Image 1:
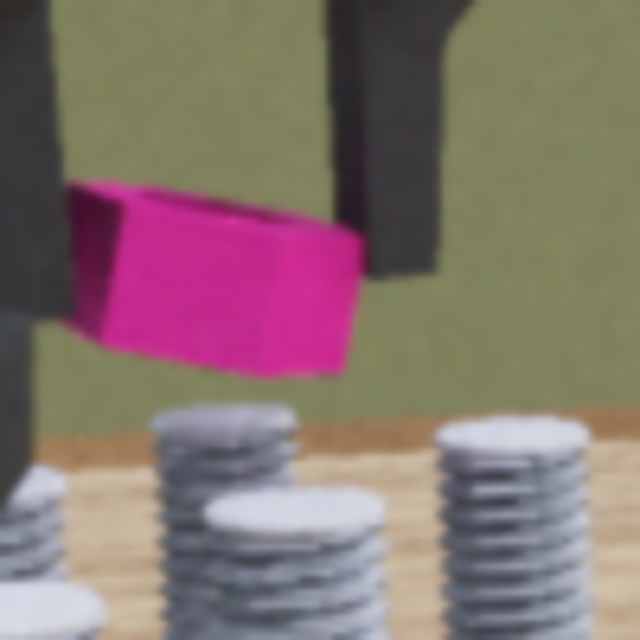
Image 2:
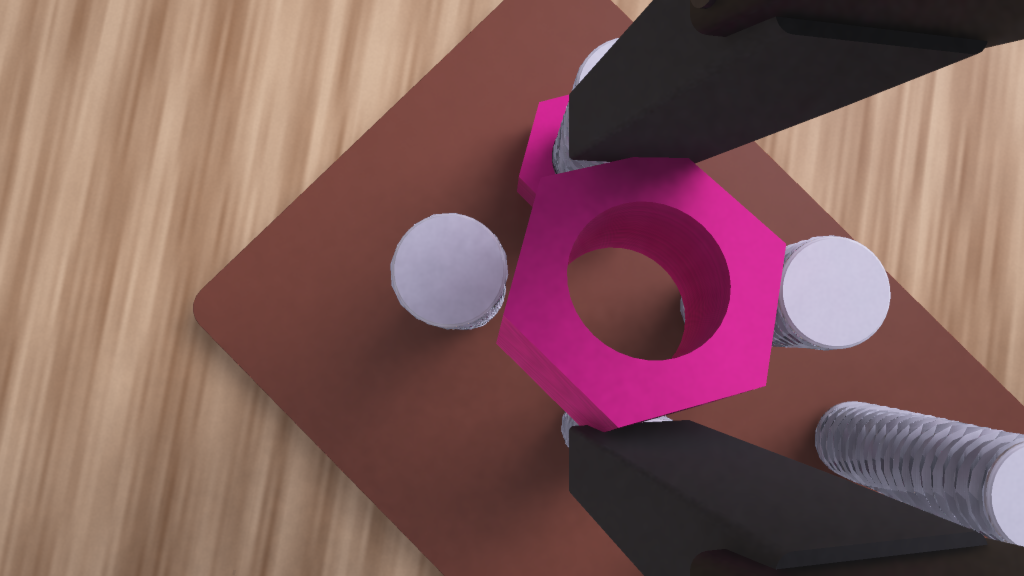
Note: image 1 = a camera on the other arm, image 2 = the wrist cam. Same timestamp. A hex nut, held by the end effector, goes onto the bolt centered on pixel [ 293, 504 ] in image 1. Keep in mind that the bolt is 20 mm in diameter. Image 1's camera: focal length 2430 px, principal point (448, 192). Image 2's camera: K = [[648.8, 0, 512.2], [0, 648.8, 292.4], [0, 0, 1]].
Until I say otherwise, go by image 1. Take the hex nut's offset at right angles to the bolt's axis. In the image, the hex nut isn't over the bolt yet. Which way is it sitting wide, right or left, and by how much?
Left, 10.5 mm
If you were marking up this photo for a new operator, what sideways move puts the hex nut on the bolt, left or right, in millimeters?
Right, 10.5 mm
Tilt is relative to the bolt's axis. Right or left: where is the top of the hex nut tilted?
right
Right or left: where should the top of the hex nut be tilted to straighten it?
left
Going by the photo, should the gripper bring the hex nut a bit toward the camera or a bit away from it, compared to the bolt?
A bit toward the camera, 38.1 mm.
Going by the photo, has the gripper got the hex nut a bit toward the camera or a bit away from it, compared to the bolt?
A bit away from the camera, 38.1 mm.
